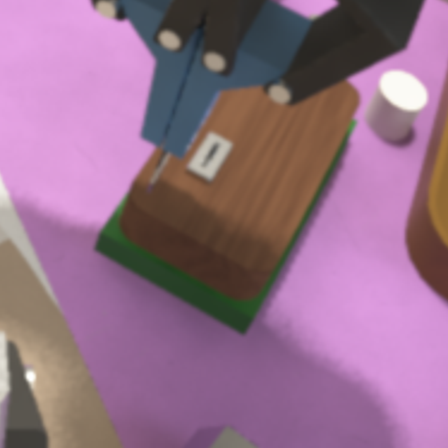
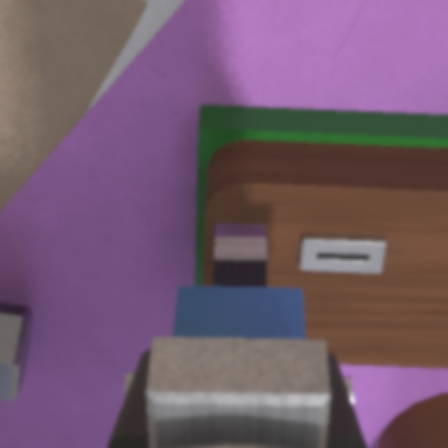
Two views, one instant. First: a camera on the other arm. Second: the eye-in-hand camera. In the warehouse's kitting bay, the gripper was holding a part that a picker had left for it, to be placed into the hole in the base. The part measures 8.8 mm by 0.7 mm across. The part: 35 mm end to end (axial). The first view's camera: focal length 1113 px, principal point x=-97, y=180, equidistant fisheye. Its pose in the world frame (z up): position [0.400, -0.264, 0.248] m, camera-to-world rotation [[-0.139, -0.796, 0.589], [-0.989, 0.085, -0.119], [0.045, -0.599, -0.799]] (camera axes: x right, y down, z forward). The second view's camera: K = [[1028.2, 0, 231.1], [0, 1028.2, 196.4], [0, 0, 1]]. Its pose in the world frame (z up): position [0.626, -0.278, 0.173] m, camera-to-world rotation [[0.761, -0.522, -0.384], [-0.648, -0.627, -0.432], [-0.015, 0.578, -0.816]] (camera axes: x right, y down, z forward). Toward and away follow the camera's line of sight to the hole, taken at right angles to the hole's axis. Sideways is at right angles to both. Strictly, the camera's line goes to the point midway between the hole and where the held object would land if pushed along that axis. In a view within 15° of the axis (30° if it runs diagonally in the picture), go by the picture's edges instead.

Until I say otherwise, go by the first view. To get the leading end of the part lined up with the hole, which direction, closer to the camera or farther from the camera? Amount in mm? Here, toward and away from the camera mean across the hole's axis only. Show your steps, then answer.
The first view: tip at x=155, y=181, hole at x=210, y=154
The second view: tip at x=241, y=225, hole at x=343, y=257
Let g be the gap along the axis, d the offset away from the first view's camera, and s the offset to the right in the first view
s ≈ -11.0 mm
In the first view it looks -11.7 mm out along the axis: 0.67 g + 0.74 d + 0.02 s = -11.7
In the second view it looks -17.1 mm across the axis (right is positive): 1.0 d - 0.04 s = -17.1
Solving: g = 2.2 mm, d = -17.5 mm
Answer: farther, 17.5 mm
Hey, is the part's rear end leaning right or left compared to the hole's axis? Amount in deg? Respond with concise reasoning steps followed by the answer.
Tip at x=155, y=181
10 mm back along its center line: x=164, y=157
If it were straight, that would be at x=164, y=157
The difference has a component of 0.0 px right
At about 4.02 px/mm, that's 0.0 / 4.02 = 0.0 mm
Its rear end leans asin(0.0 / 10) = 0° that way
Answer: 0 degrees
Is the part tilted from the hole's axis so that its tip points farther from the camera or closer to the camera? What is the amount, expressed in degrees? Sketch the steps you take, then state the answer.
Tip at x=155, y=181
10 mm back along its center line: x=164, y=157
If it were straight, that would be at x=164, y=157
The difference has a component of 0.0 px closer to the camera
At about 3.03 px/mm, that's 0.0 / 3.03 = 0.0 mm
Its rear end leans asin(0.0 / 10) = 0° that way
Answer: 0 degrees
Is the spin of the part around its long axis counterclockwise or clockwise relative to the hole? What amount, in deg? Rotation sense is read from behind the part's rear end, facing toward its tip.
counterclockwise, 2 degrees
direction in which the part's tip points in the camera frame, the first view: [-0.05, 0.60, 0.80]
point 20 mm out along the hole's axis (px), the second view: x=351, y=333
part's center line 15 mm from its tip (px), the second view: x=240, y=280
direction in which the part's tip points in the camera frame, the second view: [0.02, -0.58, 0.82]
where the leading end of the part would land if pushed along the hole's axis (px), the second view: x=241, y=217
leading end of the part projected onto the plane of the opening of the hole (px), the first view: x=153, y=186
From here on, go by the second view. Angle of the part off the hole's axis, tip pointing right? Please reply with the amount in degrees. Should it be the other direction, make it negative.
0
